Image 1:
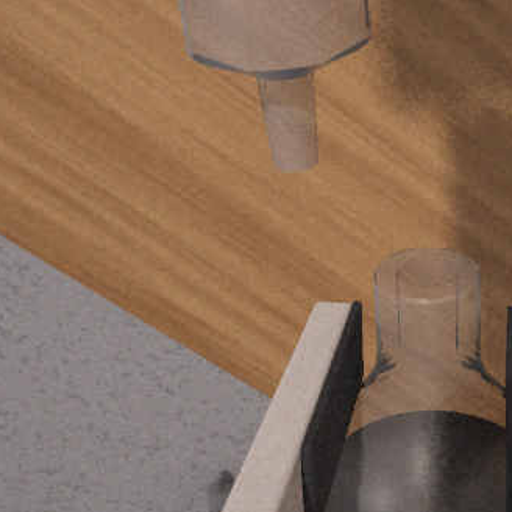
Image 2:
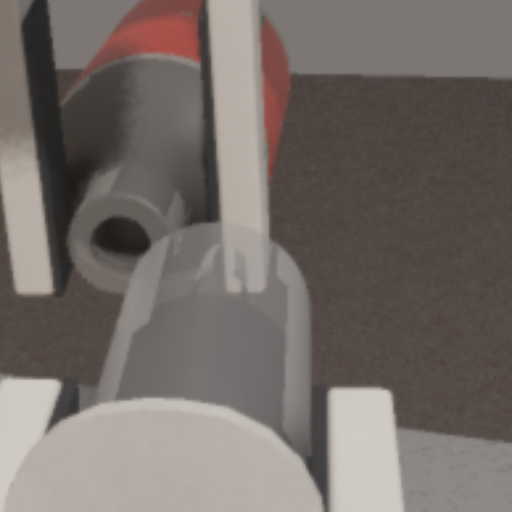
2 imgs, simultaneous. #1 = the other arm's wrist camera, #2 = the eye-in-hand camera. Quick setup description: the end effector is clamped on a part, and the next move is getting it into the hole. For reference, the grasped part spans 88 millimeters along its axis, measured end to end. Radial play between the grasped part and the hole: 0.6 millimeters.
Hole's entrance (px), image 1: (427, 271)
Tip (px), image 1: (296, 163)
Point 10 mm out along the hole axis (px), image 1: (426, 190)
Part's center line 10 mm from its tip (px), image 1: (284, 68)
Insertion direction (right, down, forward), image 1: [0.00, 0.86, 0.50]
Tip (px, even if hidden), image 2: (224, 264)
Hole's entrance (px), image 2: (120, 245)
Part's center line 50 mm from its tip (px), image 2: (189, 495)
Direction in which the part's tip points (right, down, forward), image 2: [0.08, -0.38, 0.92]
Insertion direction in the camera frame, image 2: [0.12, -0.38, 0.92]
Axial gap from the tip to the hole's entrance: 14 mm
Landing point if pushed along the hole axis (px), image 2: (235, 221)
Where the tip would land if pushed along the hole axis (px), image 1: (307, 281)
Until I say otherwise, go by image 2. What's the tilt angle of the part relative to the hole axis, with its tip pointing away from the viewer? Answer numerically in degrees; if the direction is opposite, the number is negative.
1
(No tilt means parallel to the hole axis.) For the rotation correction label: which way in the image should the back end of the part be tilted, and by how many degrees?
Left, 2°
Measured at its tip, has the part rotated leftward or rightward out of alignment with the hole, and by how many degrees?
Leftward, 2°
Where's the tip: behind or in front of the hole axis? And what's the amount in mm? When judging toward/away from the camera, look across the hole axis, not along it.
In front, 7 mm
